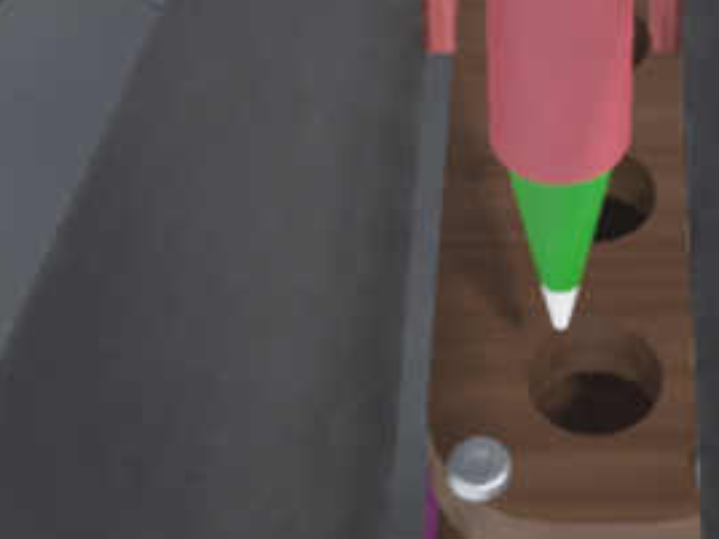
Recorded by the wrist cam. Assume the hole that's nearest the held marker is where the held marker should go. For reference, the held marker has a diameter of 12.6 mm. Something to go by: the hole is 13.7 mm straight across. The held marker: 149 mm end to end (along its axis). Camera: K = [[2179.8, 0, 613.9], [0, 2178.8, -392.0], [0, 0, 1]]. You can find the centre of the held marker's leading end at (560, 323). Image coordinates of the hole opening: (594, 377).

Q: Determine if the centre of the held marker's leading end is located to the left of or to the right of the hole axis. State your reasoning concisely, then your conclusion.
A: Leading end at (560, 323), hole at (594, 377)
Gap along the axis ≈ 12.0 mm
Pushed straight in, it lands at (560, 404)
Its miss has a component of 34.0 px left
Scale that way ≈ 10.07 px/mm
Offset = 34.0 / 10.07 = 3.4 mm
=> left

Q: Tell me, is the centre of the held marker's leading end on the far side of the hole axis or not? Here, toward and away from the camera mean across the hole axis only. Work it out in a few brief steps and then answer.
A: Leading end at (560, 323), hole at (594, 377)
Gap along the axis ≈ 12.0 mm
Pushed straight in, it lands at (560, 404)
Its miss has a component of 27.0 px to the near side
Scale that way ≈ 8.44 px/mm
Offset = 27.0 / 8.44 = 3.2 mm
=> no

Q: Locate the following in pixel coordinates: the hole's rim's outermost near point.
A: (595, 436)

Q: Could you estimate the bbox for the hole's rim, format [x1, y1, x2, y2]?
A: [526, 322, 662, 435]

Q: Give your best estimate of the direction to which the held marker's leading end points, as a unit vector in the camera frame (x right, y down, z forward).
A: [-0.01, 0.85, 0.53]

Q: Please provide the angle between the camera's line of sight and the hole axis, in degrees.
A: 38 deg
